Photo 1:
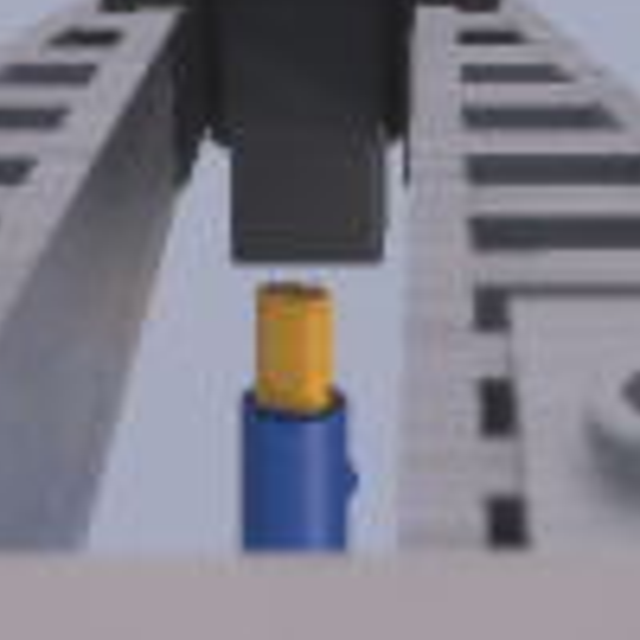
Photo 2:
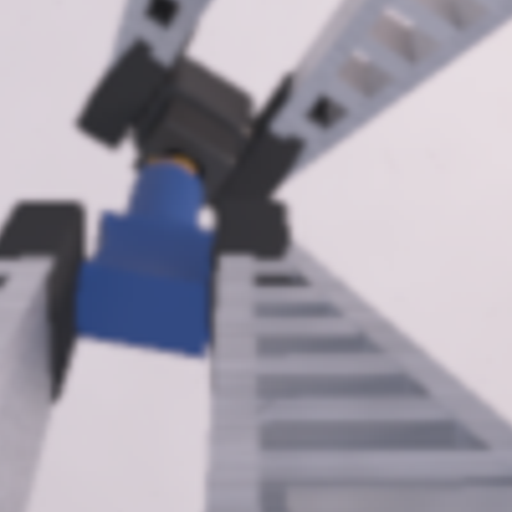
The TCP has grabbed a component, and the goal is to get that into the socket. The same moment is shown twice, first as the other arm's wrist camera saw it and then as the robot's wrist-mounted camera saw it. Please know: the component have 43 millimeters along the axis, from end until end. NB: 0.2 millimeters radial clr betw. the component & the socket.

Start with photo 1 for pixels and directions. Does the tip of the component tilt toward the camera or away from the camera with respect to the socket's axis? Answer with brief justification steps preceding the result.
Tip at (292, 290)
10 mm back along its center line: (293, 418)
If it were straight, that would be at (294, 411)
The difference has a component of 7.9 px toward the camera
At about 7.32 px/mm, that's 7.9 / 7.32 = 1.1 mm
Its back end leans asin(1.1 / 10) = 6° that way, so its tip points away from the camera
Answer: away
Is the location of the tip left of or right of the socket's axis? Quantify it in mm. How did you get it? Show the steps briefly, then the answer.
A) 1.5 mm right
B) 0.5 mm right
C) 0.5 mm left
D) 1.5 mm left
Tip at (292, 290), socket at (311, 243)
Gap along the axis ≈ 3.7 mm
Pushed straight in, it lands at (291, 244)
Its miss has a component of 20.0 px left
Scale that way ≈ 13.31 px/mm
Offset = 20.0 / 13.31 = 1.5 mm
Answer: D
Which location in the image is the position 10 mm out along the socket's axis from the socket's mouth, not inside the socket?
(313, 364)
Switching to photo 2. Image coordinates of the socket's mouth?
(182, 167)
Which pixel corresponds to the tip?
(170, 170)
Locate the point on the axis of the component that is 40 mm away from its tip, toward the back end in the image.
(147, 299)
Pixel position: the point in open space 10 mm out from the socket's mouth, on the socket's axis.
(174, 199)
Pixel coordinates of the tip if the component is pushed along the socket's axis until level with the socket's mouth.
(173, 159)
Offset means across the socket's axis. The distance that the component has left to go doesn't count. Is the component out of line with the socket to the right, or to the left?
left
